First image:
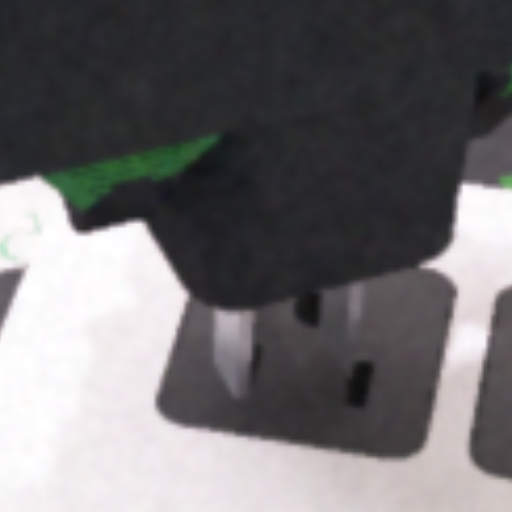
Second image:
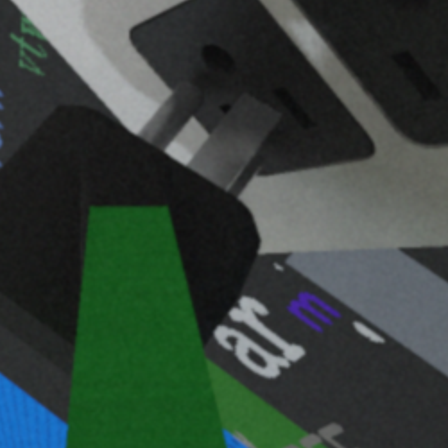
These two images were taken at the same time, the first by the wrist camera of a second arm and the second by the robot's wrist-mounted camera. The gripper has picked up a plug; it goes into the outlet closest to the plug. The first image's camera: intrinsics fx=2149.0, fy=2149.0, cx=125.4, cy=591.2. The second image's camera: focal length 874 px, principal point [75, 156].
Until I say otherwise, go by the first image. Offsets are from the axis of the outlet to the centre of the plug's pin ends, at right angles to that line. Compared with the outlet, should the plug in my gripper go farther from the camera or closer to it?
It should go farther from the camera.

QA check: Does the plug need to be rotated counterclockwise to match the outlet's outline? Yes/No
No

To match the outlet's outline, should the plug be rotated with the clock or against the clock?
with

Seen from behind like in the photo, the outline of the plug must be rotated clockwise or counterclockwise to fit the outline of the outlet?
clockwise

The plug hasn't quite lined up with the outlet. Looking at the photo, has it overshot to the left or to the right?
It has overshot to the left.

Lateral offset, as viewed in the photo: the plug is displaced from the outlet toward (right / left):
Left
